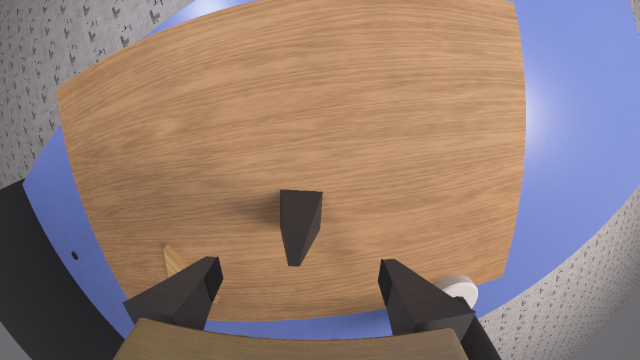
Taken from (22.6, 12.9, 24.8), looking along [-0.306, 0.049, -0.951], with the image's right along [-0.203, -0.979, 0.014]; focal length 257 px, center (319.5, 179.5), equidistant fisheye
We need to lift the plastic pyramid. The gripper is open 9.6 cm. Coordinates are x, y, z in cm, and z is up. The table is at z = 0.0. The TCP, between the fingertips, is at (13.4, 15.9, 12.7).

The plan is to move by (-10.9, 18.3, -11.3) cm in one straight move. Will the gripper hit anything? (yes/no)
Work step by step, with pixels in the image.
Path of the gripper's tip: (298, 271) to (192, 295)
Height above the table: 12.7 cm to 1.5 cm
Nothing is in the way.
Answer: no
